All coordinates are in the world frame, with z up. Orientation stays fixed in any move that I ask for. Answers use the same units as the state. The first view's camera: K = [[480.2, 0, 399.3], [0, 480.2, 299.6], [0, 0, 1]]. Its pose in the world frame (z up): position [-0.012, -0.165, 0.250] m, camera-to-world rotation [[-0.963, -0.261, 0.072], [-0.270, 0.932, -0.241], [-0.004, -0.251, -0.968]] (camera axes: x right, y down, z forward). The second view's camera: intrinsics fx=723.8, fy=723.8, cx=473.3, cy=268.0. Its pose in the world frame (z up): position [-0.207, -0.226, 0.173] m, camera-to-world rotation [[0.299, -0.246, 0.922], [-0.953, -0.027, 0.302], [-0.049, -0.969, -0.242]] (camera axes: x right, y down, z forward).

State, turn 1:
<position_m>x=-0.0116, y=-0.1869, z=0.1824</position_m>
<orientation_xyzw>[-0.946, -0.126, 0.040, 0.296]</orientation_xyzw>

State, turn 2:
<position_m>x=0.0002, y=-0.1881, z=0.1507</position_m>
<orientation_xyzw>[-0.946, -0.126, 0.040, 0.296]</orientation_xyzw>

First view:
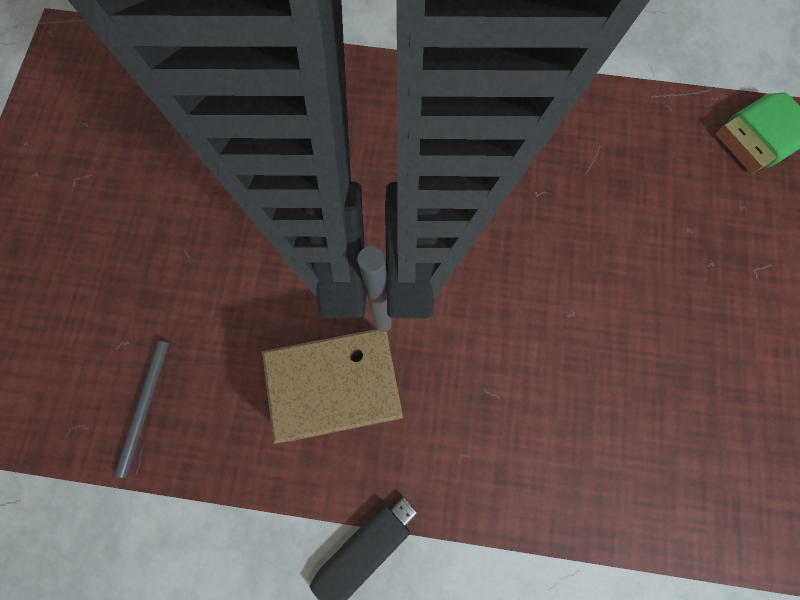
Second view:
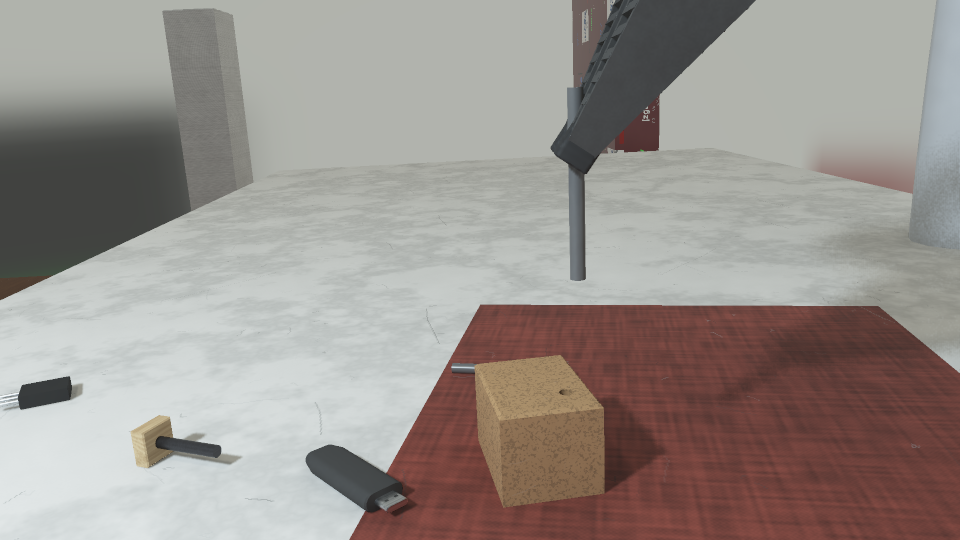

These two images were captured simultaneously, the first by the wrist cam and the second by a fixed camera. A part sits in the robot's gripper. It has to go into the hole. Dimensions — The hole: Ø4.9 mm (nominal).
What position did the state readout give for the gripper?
x=0.0002, y=-0.1881, z=0.1507

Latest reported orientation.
[-0.946, -0.126, 0.040, 0.296]

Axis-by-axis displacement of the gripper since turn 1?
x=0.0118, y=-0.0012, z=-0.0317

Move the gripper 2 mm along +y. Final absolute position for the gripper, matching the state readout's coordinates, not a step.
x=0.0002, y=-0.1861, z=0.1507

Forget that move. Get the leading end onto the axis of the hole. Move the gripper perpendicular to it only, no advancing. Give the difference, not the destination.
x=0.0102, y=0.0061, z=0.0000
